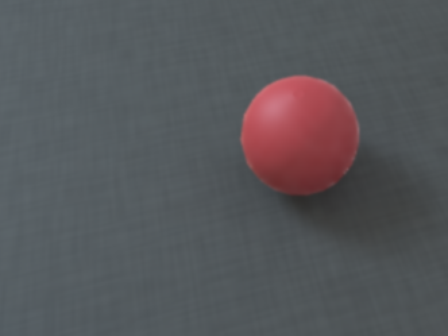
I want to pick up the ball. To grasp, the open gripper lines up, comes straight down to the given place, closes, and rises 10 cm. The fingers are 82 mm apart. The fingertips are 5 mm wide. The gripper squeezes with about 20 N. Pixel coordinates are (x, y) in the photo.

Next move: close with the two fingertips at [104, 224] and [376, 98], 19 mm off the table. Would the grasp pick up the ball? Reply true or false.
true
